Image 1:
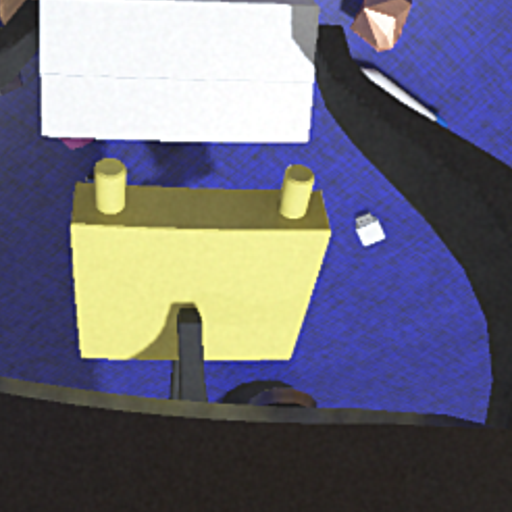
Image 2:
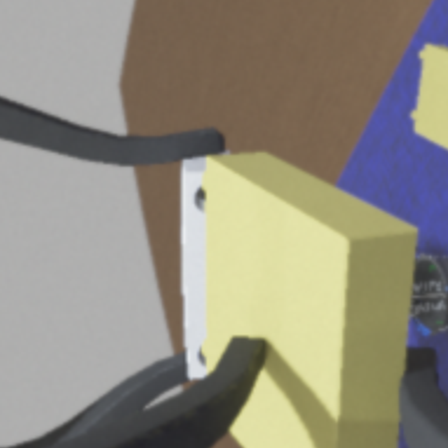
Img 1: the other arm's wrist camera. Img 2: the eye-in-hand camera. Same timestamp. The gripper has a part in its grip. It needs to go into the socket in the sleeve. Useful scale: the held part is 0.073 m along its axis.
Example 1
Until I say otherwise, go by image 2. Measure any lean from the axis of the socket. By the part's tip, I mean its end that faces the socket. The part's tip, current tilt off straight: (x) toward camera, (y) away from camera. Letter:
x
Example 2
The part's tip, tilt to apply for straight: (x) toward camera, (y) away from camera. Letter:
y
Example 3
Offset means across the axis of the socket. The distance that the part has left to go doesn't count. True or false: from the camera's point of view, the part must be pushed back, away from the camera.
True
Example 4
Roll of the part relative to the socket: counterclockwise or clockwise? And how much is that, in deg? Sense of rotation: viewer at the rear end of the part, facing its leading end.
0°
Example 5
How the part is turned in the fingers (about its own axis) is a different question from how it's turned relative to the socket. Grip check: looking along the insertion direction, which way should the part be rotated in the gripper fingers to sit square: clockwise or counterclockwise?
Counterclockwise
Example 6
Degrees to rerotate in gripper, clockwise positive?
-2°
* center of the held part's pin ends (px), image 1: [206, 171]
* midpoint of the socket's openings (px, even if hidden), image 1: [175, 128]
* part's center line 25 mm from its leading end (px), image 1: [197, 240]
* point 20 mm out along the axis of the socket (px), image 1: [173, 207]
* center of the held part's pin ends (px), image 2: [212, 264]
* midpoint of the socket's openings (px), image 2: [210, 279]
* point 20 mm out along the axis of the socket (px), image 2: [215, 307]
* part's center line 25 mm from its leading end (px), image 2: [254, 301]
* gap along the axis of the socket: 10.4 mm
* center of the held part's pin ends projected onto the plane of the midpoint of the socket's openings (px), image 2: [210, 252]
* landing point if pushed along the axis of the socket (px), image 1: [208, 128]
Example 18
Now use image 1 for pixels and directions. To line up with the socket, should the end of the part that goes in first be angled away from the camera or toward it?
away
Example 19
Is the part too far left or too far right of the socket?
right
